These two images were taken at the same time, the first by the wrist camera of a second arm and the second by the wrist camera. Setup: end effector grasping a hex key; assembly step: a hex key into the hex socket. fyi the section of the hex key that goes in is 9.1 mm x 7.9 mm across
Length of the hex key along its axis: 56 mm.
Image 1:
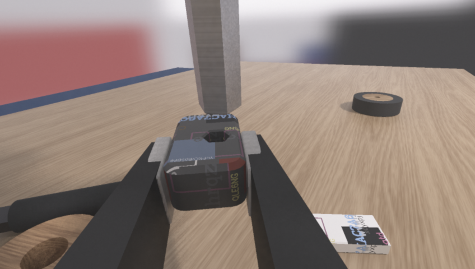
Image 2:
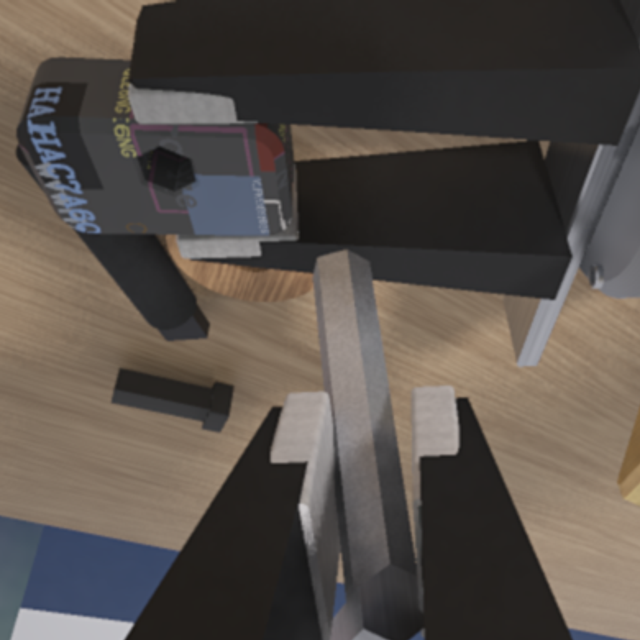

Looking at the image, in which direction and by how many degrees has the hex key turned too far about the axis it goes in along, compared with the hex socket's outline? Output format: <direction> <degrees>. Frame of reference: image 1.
clockwise 12
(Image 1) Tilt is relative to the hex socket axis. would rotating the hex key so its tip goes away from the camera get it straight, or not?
no
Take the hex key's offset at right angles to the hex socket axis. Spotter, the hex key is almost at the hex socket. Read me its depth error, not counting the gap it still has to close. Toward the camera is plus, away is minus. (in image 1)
+29 mm
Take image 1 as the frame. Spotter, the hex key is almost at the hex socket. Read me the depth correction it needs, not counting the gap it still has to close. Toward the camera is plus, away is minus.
-29 mm
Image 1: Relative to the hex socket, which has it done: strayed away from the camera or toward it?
toward
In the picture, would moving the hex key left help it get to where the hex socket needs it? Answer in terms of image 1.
Yes
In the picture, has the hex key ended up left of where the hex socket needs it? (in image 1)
No
